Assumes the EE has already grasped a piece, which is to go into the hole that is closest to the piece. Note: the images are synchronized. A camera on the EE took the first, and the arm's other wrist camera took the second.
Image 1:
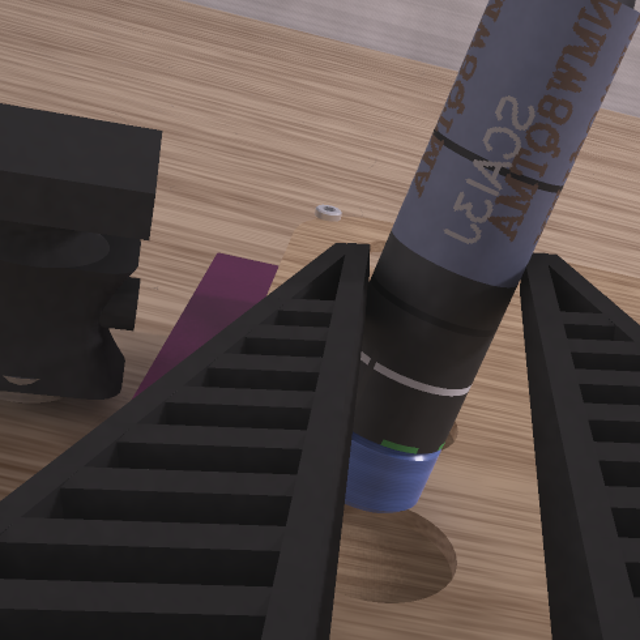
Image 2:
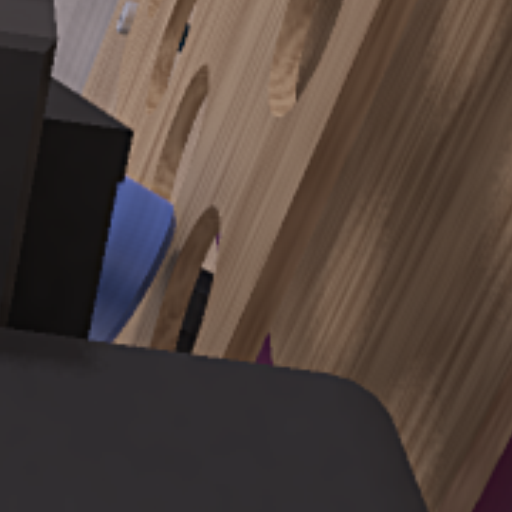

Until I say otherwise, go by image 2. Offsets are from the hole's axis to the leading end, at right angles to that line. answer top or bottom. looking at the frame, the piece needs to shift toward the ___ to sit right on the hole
bottom

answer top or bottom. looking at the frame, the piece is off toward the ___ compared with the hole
top

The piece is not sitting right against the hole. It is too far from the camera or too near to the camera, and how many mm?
Too far from the camera, by 10.1 mm.

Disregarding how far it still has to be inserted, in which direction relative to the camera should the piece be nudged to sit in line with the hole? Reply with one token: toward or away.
toward

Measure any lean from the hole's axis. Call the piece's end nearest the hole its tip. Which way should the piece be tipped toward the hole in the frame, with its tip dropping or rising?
rising

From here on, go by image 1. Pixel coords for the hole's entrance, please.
(372, 547)

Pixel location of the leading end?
(355, 480)

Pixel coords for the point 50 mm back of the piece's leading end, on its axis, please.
(512, 126)

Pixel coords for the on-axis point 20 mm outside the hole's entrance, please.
(406, 407)

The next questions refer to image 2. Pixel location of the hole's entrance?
(179, 314)

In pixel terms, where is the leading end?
(138, 281)

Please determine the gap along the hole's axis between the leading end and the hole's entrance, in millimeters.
3.0 mm

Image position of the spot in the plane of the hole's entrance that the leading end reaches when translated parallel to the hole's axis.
(166, 291)

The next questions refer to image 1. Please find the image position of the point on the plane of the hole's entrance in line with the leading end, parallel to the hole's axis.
(351, 499)

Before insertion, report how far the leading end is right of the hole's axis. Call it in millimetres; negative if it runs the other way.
-4.0

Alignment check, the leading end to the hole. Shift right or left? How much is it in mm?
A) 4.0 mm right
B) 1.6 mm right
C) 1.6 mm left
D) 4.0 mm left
A
